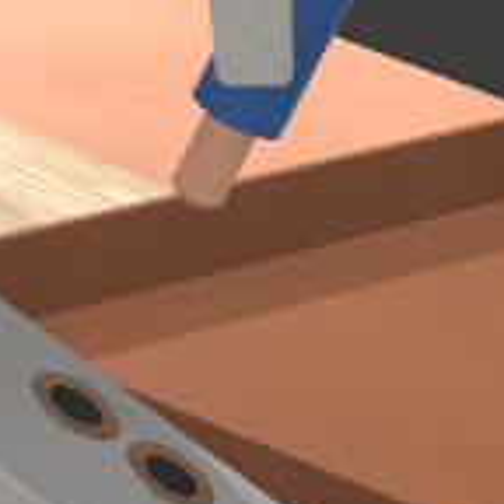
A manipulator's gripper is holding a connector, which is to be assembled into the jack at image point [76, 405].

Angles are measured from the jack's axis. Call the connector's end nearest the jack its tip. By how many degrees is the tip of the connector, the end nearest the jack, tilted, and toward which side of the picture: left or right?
6.4° to the right

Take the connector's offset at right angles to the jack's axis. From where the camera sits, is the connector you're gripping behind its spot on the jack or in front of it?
Behind

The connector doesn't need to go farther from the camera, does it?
No, it doesn't.

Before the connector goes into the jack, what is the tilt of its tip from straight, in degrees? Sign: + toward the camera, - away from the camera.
+5.1°

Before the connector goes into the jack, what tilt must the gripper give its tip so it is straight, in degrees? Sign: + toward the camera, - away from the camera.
-5.1°
